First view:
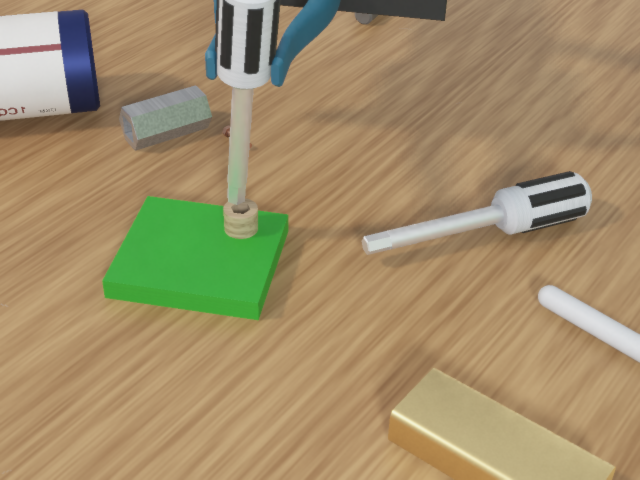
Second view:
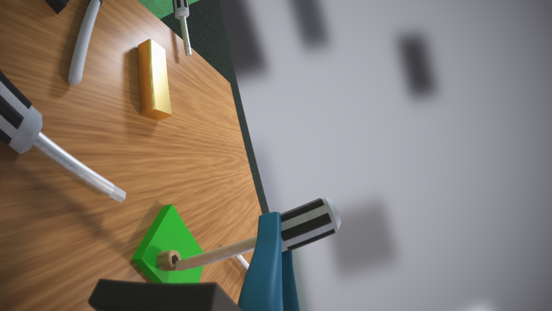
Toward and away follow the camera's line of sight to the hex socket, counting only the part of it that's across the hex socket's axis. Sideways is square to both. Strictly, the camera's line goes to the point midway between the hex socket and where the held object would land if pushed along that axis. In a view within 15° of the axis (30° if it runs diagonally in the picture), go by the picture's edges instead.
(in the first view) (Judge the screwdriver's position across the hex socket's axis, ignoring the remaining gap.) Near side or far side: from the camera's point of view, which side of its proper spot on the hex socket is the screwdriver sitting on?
Far side
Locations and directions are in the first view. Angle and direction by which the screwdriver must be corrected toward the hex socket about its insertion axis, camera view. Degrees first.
10° counterclockwise
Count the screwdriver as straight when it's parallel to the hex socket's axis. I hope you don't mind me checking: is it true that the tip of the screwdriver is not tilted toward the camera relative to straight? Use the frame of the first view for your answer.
Yes
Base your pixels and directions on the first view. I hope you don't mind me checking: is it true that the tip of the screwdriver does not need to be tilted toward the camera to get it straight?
No
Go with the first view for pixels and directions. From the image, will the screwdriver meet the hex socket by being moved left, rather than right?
No
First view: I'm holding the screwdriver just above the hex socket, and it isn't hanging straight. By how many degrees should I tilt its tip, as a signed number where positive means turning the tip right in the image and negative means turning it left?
4°
